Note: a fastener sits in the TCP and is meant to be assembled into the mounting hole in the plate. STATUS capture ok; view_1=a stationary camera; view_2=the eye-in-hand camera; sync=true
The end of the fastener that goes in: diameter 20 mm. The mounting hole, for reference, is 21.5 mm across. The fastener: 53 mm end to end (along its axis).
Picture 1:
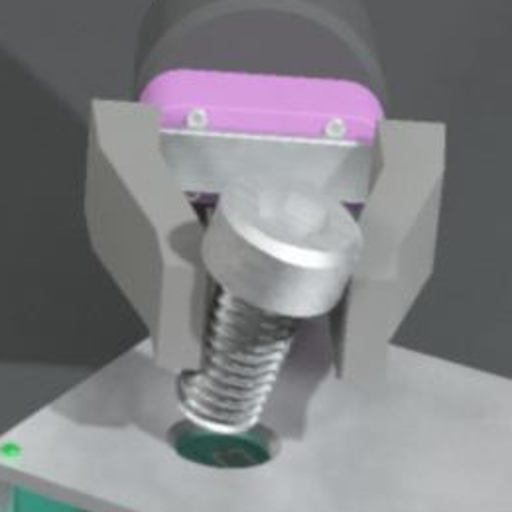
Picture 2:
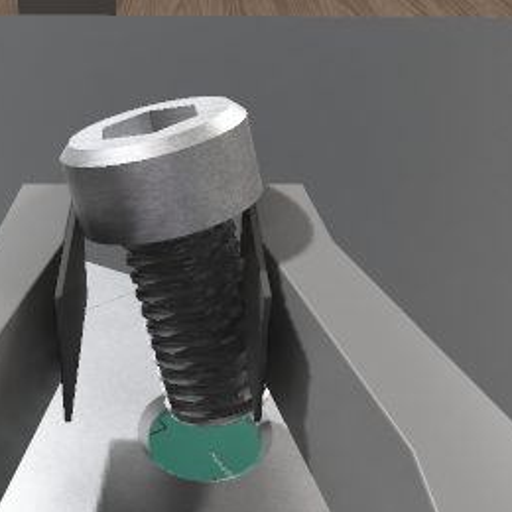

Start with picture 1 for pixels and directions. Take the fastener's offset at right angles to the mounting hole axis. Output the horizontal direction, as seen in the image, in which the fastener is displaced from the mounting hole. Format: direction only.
left
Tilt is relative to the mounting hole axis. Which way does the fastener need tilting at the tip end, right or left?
Right
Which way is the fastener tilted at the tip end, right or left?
Left
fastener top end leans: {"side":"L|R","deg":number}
{"side":"R","deg":14}
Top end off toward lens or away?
toward
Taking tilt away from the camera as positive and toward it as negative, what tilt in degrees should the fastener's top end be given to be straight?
+11°
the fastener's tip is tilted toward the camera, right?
no
